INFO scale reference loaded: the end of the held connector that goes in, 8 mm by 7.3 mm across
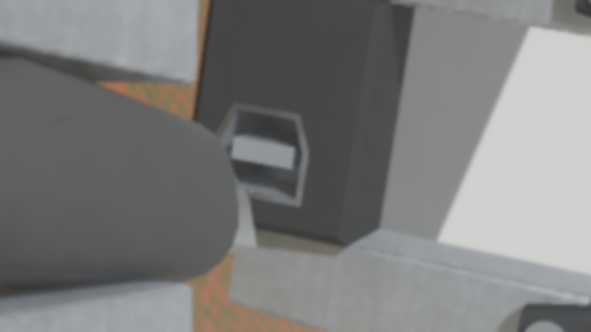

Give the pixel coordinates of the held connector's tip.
[206, 214]
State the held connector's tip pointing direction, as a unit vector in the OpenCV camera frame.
[0.12, 0.07, 0.99]
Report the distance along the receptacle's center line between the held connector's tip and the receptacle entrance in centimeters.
2.07 cm
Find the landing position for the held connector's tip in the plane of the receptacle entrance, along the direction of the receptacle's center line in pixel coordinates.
[276, 191]
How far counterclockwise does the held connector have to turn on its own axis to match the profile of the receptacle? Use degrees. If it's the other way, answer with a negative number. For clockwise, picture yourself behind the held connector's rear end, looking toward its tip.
-21.3
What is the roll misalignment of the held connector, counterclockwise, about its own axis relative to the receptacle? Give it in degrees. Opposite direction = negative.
21.3
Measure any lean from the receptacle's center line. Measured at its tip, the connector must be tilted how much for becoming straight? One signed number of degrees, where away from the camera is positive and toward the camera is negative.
-3.7°
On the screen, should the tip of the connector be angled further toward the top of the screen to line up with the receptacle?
Yes
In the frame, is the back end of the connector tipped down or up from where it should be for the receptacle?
up
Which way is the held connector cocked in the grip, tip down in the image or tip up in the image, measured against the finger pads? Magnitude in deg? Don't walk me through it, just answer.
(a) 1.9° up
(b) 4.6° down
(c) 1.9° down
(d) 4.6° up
b
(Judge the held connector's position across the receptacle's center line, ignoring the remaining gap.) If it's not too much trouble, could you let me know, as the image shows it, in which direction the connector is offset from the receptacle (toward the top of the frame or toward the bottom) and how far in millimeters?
Toward the bottom of the frame, 4.2 mm
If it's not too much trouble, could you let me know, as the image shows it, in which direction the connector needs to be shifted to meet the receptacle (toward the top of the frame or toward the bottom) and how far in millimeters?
Toward the top of the frame, 4.2 mm
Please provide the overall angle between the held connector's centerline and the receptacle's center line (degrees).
10.3
